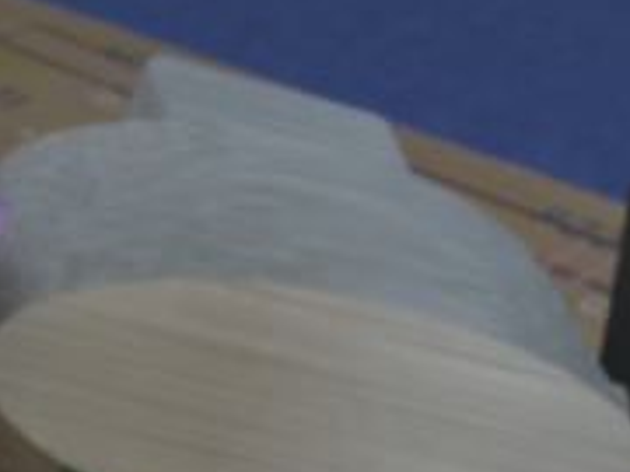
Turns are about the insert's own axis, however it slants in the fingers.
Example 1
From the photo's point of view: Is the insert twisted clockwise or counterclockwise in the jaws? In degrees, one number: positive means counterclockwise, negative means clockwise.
-17
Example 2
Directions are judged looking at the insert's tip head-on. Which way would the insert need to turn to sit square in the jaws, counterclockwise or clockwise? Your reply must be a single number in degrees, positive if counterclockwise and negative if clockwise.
-17
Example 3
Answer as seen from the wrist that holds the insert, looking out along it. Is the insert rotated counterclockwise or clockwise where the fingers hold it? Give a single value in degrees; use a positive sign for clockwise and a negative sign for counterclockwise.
17
